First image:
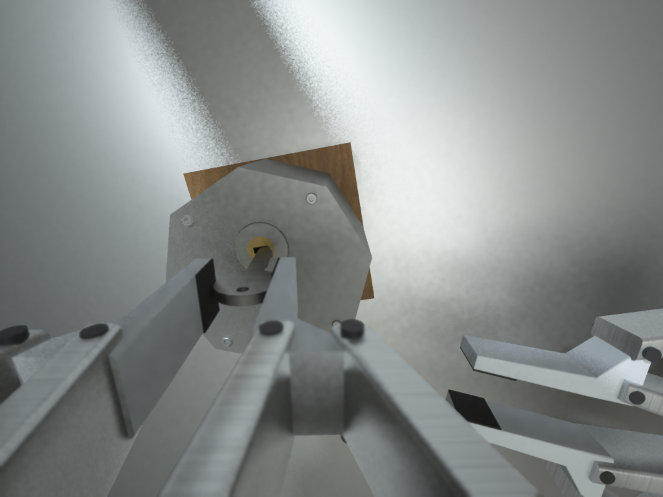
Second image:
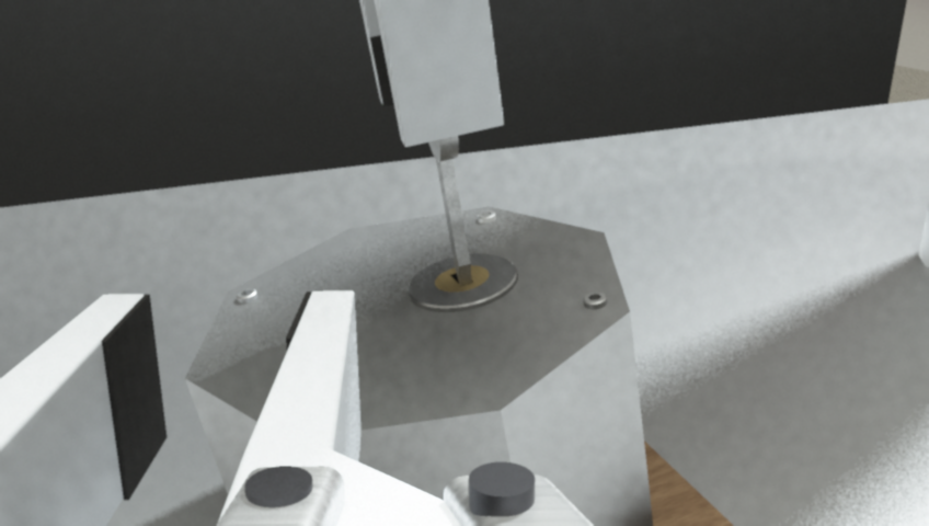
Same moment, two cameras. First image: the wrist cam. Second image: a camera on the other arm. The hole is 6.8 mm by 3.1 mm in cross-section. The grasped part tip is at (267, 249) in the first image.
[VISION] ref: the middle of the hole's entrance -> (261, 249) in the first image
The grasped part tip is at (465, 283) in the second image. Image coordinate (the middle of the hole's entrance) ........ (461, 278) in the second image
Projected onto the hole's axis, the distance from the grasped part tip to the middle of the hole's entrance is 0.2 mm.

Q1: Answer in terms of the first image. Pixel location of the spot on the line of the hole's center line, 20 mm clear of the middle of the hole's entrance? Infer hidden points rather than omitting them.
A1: (250, 265)

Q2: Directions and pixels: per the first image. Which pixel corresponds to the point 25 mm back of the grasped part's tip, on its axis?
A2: (257, 269)

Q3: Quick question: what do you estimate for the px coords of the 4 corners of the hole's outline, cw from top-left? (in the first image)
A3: (252, 247), (267, 245), (269, 251), (254, 254)

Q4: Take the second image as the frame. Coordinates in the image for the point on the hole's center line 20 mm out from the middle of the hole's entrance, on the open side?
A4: (445, 197)

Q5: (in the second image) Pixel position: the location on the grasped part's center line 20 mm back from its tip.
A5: (451, 201)

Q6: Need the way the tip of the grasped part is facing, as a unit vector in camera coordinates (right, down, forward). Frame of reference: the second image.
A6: [0.15, 0.87, 0.47]

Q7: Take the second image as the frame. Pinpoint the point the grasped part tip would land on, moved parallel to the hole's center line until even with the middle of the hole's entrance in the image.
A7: (466, 284)

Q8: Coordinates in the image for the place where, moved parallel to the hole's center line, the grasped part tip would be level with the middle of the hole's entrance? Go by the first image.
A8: (267, 249)

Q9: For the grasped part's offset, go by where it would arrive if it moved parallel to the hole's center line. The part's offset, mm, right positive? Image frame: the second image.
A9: 0.7 mm

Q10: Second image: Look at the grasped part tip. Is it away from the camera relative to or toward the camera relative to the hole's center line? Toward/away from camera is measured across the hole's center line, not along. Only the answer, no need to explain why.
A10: toward

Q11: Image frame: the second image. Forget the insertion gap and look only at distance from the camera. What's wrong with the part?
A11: Too close to the camera.

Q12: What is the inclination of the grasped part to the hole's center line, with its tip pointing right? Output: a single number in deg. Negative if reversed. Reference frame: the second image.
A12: -1

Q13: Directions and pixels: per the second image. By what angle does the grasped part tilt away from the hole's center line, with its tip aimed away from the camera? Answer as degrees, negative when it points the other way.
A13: +2

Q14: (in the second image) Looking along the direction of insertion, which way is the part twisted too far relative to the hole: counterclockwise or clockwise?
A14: clockwise
